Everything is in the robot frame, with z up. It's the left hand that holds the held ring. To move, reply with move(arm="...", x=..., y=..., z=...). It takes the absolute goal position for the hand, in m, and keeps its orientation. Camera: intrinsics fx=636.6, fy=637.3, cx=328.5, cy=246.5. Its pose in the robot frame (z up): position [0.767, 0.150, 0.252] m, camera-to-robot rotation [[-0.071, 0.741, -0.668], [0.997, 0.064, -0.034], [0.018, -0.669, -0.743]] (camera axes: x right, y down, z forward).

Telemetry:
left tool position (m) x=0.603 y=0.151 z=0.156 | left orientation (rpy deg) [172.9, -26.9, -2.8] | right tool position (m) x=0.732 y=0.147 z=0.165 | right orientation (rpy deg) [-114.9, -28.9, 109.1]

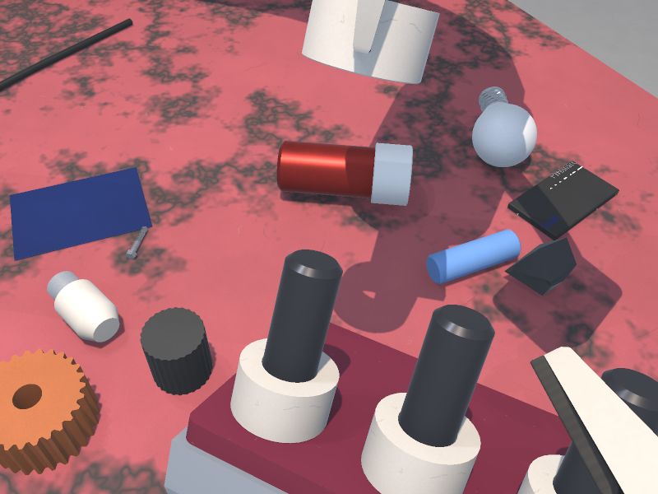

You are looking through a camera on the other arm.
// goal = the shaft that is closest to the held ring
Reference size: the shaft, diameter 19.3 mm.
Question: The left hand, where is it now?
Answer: x=0.603 y=0.151 z=0.156
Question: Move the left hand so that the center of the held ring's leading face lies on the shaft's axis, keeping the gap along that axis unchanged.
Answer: move(arm="left", x=0.603, y=0.151, z=0.156)
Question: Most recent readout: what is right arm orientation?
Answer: [-114.9, -28.9, 109.1]
